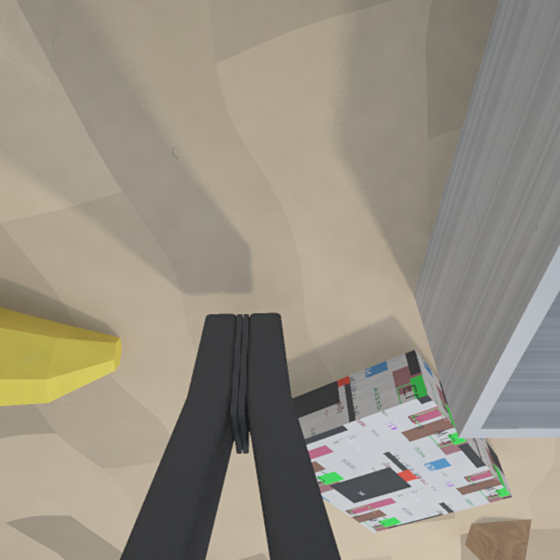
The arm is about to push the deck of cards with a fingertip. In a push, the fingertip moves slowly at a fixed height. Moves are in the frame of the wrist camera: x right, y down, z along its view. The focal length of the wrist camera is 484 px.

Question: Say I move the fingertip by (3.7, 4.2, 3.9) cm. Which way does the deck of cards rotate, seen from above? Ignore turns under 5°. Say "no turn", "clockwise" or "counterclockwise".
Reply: no turn

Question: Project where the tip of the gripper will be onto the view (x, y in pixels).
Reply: (353, 436)

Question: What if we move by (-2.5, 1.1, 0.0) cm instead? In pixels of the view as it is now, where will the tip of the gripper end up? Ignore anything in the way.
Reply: (158, 373)

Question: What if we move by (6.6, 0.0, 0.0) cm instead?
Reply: (472, 335)
